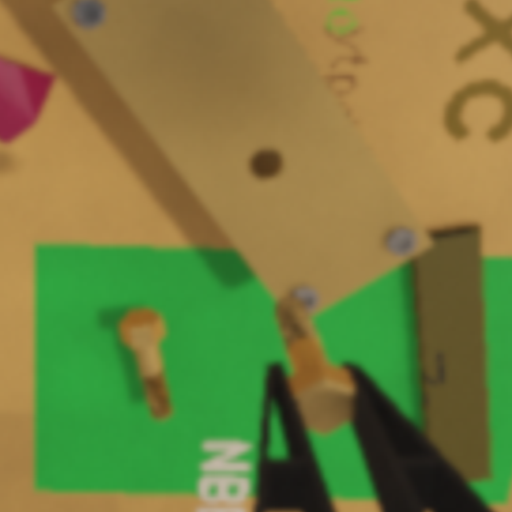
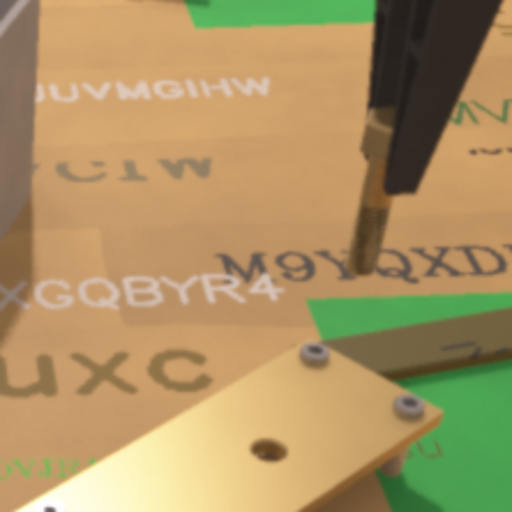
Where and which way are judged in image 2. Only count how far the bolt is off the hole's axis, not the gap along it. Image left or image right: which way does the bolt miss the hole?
Image right
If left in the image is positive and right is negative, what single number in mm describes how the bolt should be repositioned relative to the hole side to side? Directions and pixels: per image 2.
+9 mm
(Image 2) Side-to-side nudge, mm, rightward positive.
-9 mm
